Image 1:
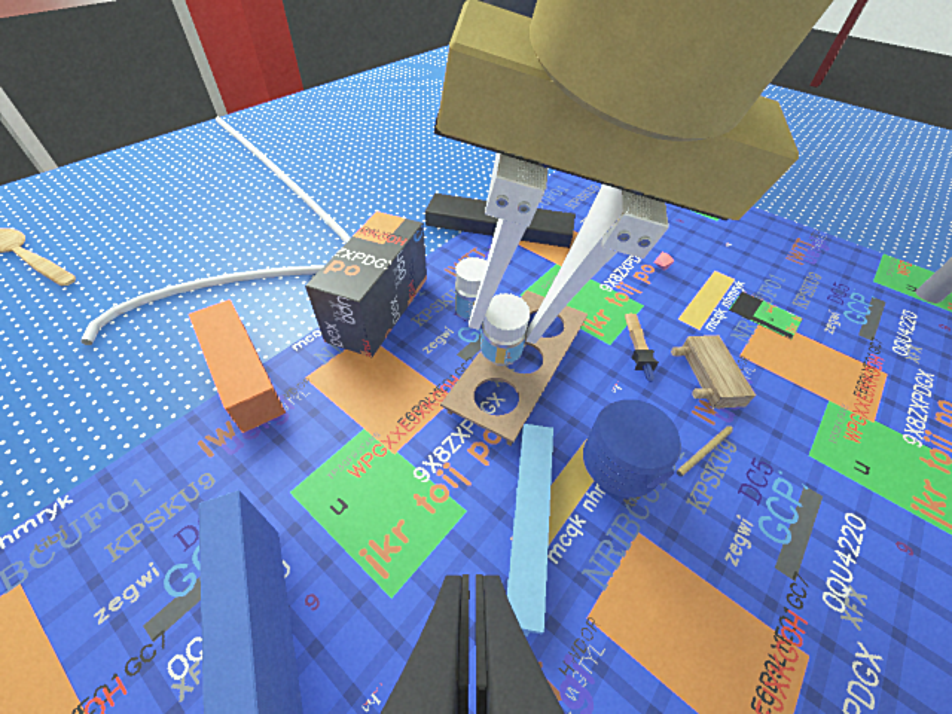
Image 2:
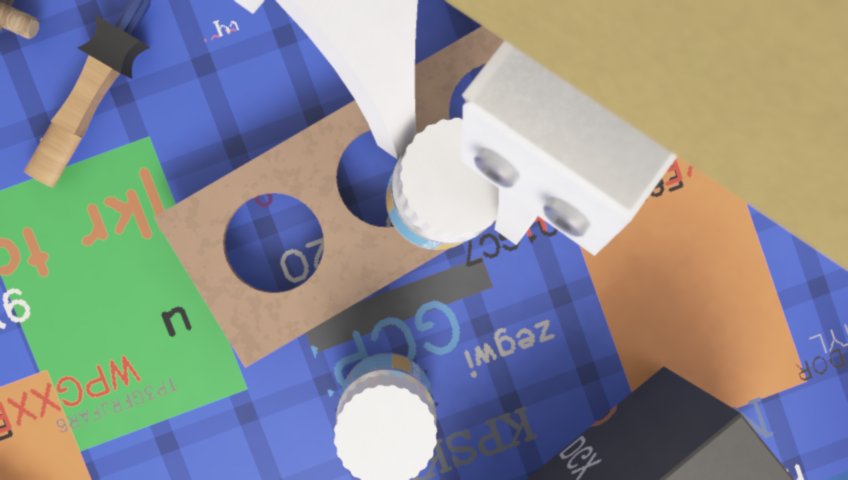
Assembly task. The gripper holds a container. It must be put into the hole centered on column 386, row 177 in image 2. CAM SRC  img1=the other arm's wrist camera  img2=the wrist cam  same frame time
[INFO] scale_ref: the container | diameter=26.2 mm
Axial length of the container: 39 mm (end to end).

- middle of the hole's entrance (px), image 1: (522, 356)
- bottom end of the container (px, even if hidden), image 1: (501, 349)
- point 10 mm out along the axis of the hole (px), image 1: (524, 346)
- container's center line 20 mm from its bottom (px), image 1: (504, 330)
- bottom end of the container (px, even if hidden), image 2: (435, 200)
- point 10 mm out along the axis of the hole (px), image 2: (386, 176)
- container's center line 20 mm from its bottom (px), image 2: (446, 189)
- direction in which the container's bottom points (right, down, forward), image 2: [-0.11, 0.09, 0.99]
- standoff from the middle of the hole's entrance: 8 mm
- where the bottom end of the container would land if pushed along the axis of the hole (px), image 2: (433, 200)
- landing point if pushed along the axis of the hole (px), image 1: (500, 357)
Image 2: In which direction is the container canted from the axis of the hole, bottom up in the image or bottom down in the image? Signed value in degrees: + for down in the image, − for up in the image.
+7.7
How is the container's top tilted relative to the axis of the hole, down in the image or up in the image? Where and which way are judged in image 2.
up
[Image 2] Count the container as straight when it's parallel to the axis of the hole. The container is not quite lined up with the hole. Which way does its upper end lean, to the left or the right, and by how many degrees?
To the right, 4.4°
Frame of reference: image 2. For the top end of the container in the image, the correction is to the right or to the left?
left
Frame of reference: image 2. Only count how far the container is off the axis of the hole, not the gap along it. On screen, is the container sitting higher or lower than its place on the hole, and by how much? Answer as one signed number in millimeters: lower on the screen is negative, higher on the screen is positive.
-6 mm
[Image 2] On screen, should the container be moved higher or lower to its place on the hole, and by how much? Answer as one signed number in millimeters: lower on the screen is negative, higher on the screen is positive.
+6 mm
